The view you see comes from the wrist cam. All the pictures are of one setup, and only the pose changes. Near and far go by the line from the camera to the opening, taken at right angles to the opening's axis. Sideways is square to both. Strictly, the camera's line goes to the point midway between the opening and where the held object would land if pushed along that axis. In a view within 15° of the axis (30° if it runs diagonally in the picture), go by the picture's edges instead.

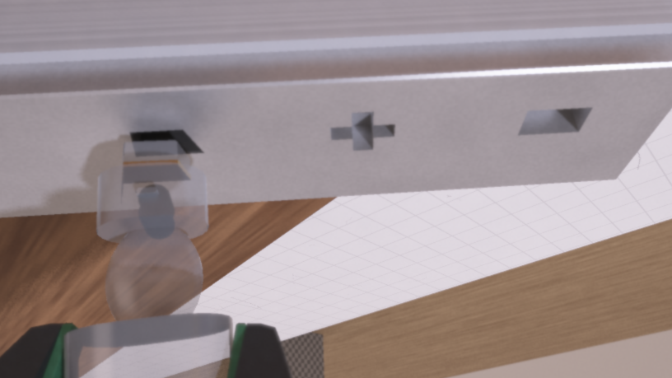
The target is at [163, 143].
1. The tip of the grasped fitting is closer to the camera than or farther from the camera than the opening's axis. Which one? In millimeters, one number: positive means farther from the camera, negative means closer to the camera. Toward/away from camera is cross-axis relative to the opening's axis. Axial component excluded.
-1
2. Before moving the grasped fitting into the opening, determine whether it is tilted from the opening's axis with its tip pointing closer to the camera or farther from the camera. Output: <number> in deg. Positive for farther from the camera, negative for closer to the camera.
-5
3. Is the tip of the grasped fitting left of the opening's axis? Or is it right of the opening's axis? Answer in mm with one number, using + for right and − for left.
-2
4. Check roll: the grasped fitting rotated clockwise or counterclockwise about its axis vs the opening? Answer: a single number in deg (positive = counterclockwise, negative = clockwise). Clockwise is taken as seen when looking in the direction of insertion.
-11
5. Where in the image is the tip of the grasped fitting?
[153, 149]
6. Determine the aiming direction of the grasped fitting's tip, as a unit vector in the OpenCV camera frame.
[-0.16, -0.92, 0.36]

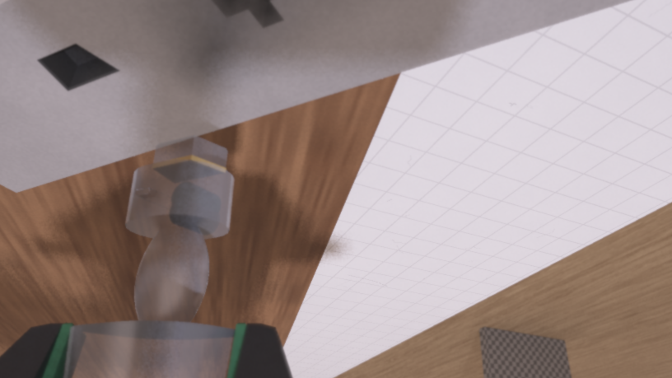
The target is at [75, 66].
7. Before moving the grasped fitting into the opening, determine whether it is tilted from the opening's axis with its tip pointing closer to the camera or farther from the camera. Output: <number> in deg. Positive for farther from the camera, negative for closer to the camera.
-9
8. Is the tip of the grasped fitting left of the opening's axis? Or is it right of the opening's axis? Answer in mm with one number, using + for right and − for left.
23
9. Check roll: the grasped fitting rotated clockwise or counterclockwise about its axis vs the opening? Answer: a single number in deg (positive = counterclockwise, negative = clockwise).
0
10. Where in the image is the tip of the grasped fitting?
[189, 146]
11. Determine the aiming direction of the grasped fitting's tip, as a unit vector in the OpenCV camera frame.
[-0.01, -0.93, 0.36]

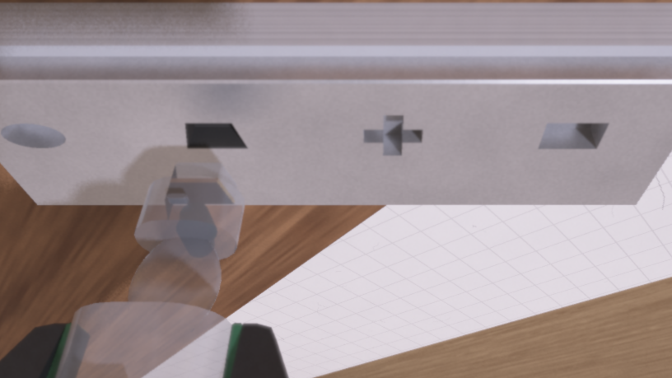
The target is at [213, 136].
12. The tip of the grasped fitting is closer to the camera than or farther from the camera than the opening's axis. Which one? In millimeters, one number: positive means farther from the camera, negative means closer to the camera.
0
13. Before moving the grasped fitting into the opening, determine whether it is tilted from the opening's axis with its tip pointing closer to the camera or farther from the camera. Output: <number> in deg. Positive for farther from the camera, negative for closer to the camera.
0
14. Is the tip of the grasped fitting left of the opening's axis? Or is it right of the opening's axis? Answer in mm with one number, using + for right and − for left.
0
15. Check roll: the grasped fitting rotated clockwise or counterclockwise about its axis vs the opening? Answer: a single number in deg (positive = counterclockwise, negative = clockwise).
0
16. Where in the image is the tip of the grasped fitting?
[203, 173]
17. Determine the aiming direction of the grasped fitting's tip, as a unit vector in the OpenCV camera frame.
[0.00, -0.80, 0.60]

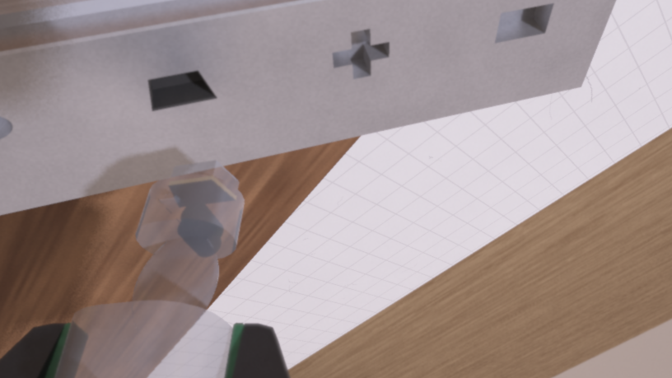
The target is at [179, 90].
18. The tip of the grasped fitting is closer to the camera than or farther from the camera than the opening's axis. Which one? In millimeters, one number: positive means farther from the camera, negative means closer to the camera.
9
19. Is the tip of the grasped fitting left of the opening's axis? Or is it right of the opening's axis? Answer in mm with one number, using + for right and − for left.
3
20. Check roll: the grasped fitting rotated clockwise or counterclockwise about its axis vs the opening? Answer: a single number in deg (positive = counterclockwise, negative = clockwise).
12
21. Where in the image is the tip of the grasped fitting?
[203, 173]
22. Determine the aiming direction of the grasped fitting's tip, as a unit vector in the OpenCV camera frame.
[0.00, -0.80, 0.60]

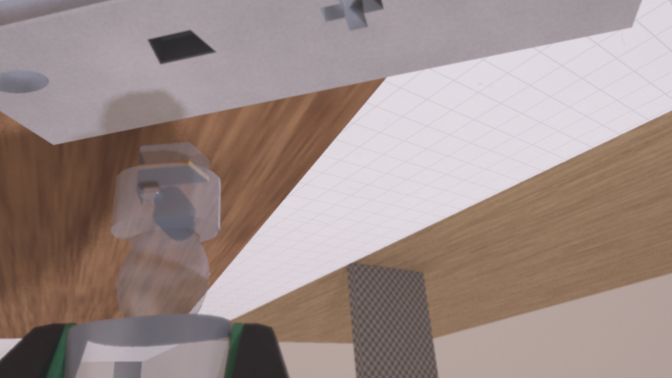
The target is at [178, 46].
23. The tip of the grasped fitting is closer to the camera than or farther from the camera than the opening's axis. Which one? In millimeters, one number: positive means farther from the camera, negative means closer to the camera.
-2
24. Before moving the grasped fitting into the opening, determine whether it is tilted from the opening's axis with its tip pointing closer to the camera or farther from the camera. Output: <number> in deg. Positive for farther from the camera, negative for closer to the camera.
0
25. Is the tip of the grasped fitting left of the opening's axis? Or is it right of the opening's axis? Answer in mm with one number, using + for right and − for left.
0
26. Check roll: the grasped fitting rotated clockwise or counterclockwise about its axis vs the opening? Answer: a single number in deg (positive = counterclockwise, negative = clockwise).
-11
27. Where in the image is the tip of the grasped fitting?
[171, 152]
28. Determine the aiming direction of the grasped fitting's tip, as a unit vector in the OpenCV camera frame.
[-0.10, -0.91, 0.41]
